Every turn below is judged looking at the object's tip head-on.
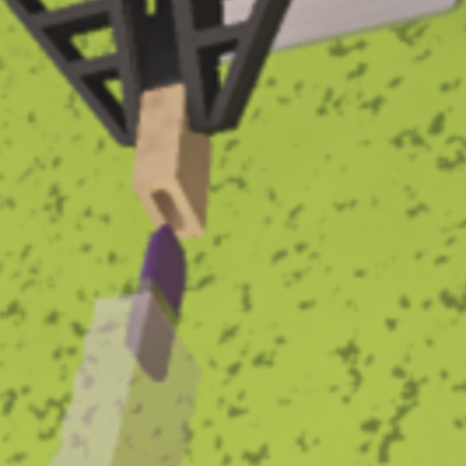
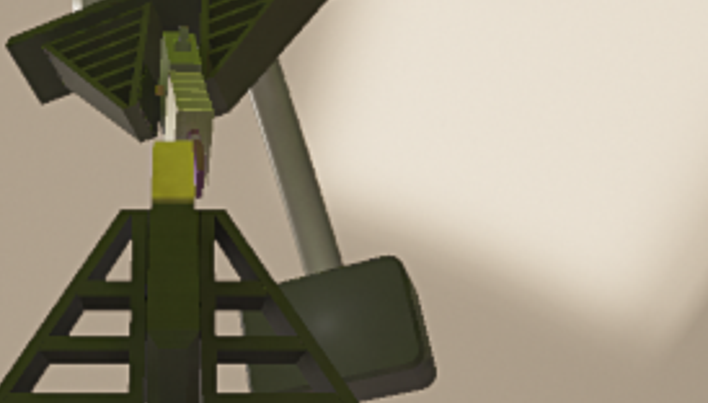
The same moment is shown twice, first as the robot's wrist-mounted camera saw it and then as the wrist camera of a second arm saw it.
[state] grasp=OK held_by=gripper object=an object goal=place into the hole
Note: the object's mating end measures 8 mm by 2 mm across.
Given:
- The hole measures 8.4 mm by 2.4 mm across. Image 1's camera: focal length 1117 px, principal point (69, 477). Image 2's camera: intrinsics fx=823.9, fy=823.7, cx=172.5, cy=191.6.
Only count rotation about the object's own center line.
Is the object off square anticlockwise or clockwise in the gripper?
Clockwise
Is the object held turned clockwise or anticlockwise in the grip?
Clockwise
